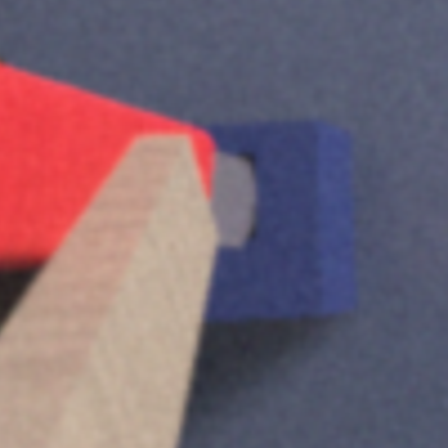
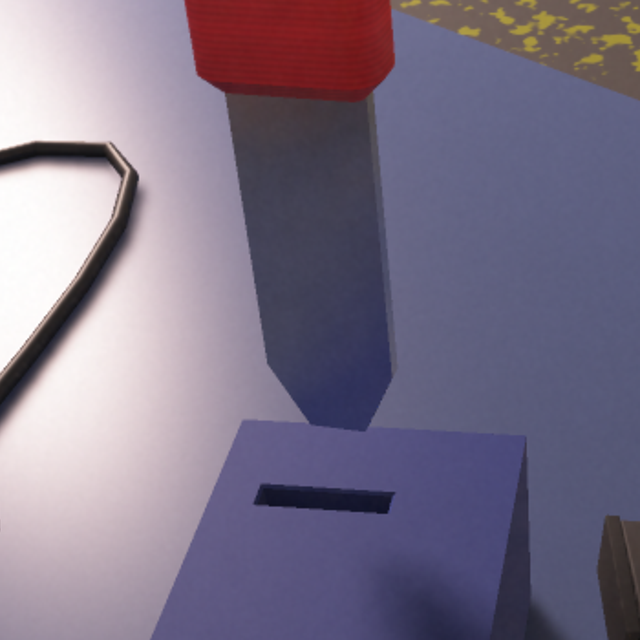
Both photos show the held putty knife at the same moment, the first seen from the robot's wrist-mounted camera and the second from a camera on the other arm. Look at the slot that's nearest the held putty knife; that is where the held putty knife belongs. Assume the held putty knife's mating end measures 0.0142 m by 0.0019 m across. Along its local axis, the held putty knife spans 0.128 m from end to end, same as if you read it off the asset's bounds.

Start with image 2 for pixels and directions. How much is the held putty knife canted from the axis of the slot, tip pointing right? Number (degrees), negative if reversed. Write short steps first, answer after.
Tip at (339, 425)
30 mm back along its center line: (309, 179)
If it were straight, that would be at (305, 187)
The difference has a component of 5.0 px right
At about 10.32 px/mm, that's 5.0 / 10.32 = 0.5 mm
Its back end leans asin(0.5 / 30) = 1° that way, so its tip points left
Answer: -1
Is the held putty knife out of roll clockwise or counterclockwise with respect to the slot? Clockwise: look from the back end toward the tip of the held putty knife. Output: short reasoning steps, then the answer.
Across its tip, its midline runs from (312, 422) to (366, 429)
Matched to the slot, that would run from (311, 424) to (367, 427)
So it's rolled about 6° clockwise
Answer: Clockwise
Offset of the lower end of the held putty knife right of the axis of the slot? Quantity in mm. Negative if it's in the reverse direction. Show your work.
Tip at (339, 425), slot at (324, 498)
Gap along the axis ≈ 8.1 mm
Pushed straight in, it lands at (347, 480)
Its miss has a component of 25.2 px right
Scale that way ≈ 8.83 px/mm
Offset = 25.2 / 8.83 = 2.9 mm
Answer: 2.9
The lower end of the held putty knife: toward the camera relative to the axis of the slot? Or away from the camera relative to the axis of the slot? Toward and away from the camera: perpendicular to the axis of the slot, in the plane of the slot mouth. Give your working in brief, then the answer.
Image 2: tip at (339, 425), slot at (324, 498)
Image 1: tip at (251, 205), slot at (246, 196)
Let g be the gap along the axis, d the offset away from image 2's camera, and s the offset to the right in image 2
s ≈ 2.9 mm
In image 2 it looks 7.7 mm out along the axis: 0.74 g + 0.67 d - 0.01 s = 7.7
In image 1 it looks -1.0 mm out along the axis: 0.3 g - 0.84 d - 0.45 s = -1.0
Solving: g = 8.1 mm, d = 2.5 mm
Answer: Away
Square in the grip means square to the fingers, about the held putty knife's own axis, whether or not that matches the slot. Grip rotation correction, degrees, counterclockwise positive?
+6°
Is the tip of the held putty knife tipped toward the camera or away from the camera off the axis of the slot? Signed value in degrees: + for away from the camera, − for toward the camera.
-3
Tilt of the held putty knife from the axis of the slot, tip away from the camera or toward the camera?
Toward
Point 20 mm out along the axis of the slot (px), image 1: (208, 192)
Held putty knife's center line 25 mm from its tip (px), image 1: (210, 199)
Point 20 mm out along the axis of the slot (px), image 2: (302, 357)
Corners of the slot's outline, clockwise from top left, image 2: (263, 485), (392, 494), (387, 511), (256, 502)
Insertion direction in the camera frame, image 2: [0.05, 0.75, 0.65]
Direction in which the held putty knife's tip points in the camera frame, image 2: [0.05, 0.79, 0.61]
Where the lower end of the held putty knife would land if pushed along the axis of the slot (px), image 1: (264, 206)
